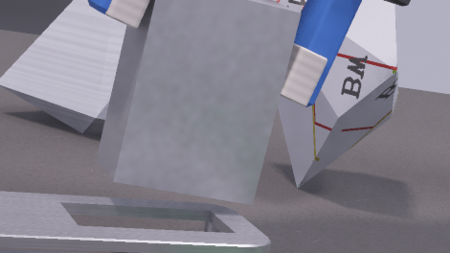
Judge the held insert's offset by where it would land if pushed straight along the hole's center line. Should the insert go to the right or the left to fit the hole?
It should go to the left.
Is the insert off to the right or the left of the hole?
It's off to the right.
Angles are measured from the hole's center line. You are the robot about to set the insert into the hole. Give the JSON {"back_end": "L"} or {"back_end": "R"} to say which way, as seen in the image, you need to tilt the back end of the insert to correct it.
{"back_end": "L"}
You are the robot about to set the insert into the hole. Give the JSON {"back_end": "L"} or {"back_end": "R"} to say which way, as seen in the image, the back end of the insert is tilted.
{"back_end": "R"}
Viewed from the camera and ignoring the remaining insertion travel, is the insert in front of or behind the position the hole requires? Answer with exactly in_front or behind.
behind
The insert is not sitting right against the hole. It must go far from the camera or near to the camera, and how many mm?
Near to the camera, by 20 mm.
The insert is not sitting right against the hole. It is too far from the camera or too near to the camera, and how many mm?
Too far from the camera, by 20 mm.
